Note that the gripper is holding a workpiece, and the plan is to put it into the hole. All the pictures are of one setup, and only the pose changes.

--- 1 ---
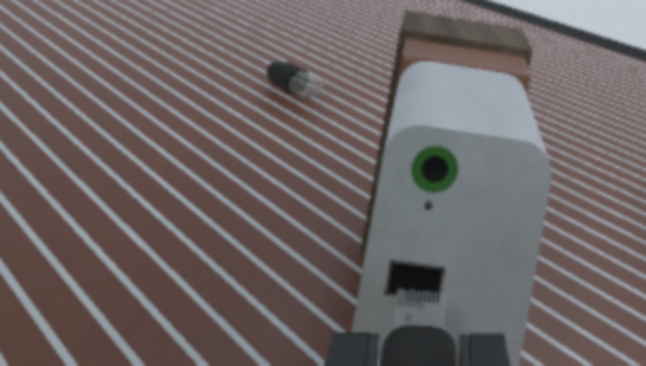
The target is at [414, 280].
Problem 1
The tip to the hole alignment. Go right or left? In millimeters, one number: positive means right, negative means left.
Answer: -1.9

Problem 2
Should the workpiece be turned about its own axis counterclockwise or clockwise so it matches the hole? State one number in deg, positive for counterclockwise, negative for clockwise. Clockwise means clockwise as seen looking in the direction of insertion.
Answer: -3

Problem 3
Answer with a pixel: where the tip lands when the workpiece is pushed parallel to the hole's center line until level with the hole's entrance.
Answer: [422, 281]

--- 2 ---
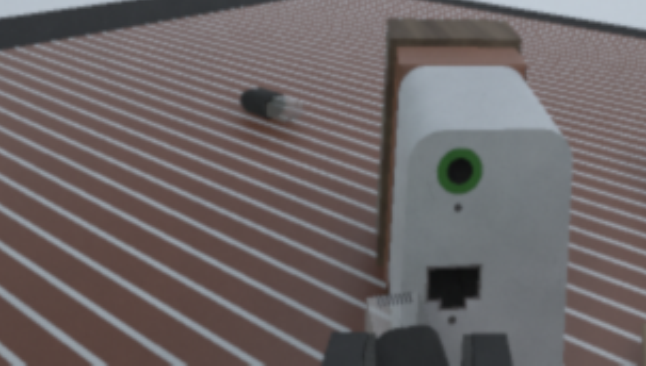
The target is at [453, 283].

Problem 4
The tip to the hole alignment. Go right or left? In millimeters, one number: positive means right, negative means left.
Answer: 14.8

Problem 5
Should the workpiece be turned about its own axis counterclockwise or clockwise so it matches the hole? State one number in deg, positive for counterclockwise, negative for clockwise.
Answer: 0

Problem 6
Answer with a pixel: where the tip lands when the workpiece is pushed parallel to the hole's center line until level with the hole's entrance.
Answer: [390, 284]

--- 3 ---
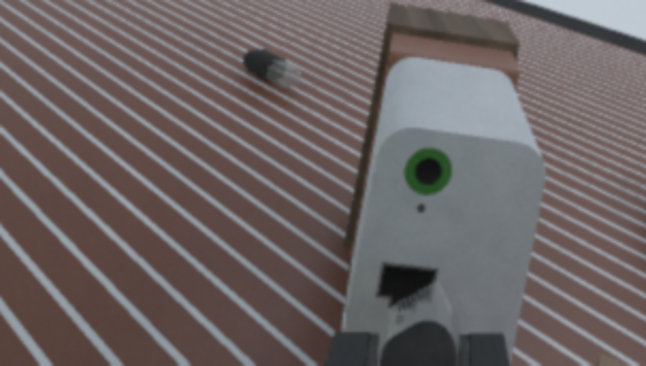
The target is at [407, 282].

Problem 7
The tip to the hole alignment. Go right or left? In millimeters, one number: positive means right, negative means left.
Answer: -3.4

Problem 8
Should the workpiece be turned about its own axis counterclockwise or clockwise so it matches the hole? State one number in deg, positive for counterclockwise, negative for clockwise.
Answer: -38

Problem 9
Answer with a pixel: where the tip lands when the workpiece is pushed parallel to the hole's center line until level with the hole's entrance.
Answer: [421, 283]

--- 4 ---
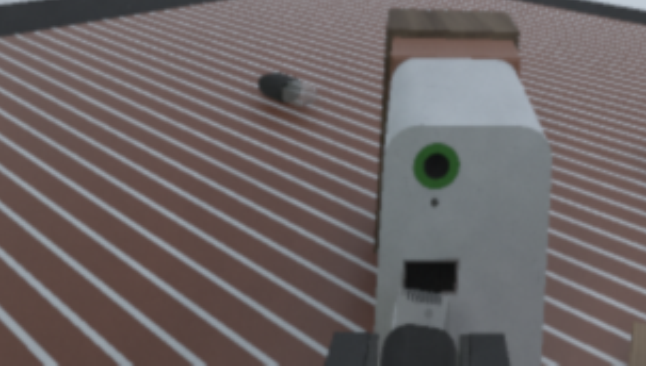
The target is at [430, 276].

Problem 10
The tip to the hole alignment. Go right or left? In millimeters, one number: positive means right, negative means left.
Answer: 2.3

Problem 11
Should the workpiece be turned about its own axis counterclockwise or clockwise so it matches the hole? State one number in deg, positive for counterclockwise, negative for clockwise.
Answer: 8

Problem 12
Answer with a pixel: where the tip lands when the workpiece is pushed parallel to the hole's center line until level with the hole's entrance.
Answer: [420, 277]

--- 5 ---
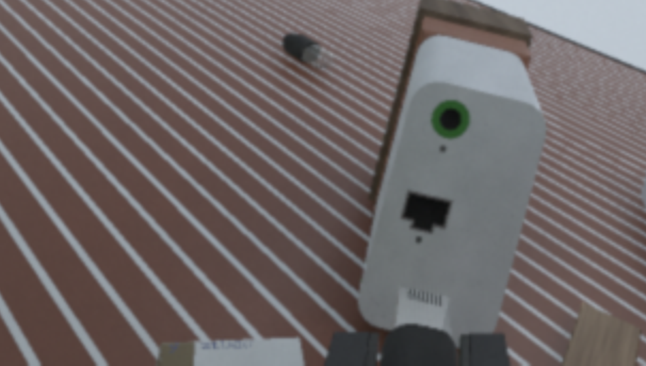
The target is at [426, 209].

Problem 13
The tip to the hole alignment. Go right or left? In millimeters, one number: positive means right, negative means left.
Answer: 0.0

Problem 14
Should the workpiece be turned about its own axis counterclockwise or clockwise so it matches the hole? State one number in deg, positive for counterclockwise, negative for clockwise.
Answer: 0

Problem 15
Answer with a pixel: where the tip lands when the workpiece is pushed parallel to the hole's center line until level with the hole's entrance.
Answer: [426, 209]

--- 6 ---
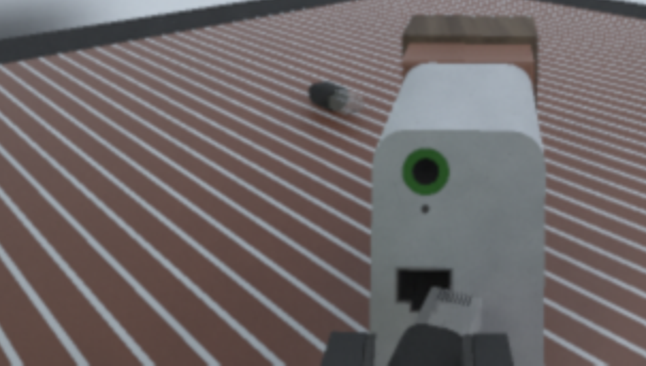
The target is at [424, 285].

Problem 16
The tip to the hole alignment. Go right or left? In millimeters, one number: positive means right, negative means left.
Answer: -7.9

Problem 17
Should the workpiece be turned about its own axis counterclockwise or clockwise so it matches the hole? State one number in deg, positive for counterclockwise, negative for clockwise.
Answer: 2

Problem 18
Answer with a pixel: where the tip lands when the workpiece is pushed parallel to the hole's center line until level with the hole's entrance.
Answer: [457, 285]

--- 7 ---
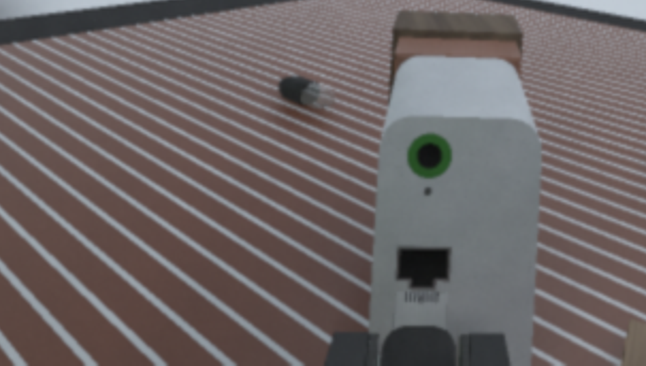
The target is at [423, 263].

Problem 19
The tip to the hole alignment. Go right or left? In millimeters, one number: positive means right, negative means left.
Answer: 0.0

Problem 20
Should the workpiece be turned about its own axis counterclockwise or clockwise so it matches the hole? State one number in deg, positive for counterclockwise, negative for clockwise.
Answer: 0

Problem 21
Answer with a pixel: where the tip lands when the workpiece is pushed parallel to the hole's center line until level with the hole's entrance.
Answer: [423, 263]
